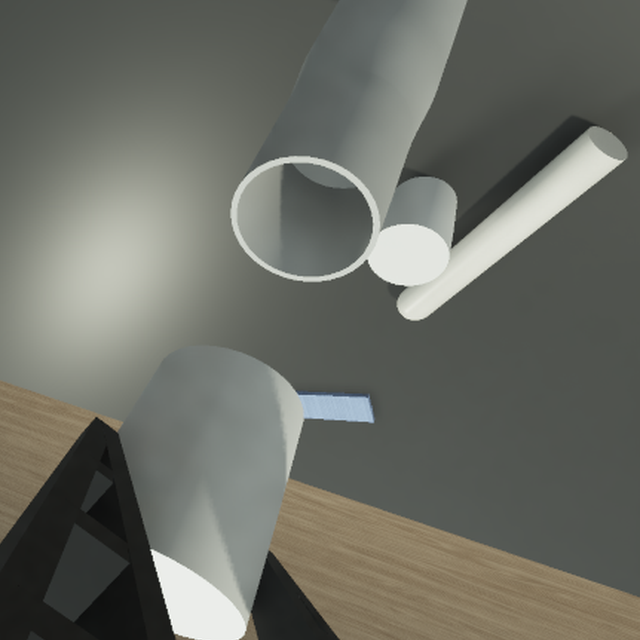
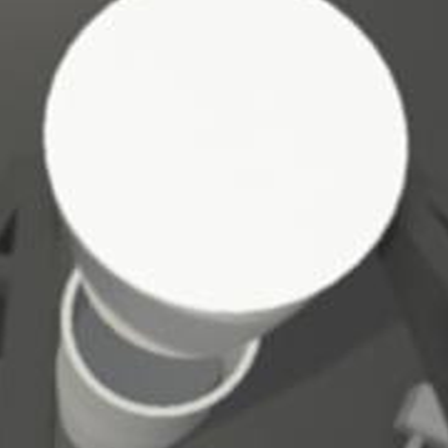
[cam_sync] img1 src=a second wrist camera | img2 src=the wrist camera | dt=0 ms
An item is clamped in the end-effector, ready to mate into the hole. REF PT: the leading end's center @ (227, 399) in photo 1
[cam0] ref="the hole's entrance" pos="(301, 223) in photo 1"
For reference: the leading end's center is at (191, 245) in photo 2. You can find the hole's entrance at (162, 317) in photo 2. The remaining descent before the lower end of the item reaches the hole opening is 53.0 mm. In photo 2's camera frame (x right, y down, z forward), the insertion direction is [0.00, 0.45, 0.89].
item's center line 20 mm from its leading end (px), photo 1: (186, 491)
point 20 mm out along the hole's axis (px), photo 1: (275, 280)
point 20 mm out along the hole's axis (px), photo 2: (172, 293)
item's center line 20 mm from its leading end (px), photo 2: (208, 193)
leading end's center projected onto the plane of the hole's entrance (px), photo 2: (157, 322)
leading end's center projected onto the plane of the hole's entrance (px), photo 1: (306, 223)
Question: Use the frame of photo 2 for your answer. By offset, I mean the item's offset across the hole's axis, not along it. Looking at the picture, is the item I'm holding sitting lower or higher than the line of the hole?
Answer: lower
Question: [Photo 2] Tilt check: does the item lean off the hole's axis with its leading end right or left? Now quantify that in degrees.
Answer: 1 degree right
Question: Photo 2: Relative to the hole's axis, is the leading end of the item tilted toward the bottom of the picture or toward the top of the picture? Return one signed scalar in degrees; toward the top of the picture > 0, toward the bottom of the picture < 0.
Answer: -1
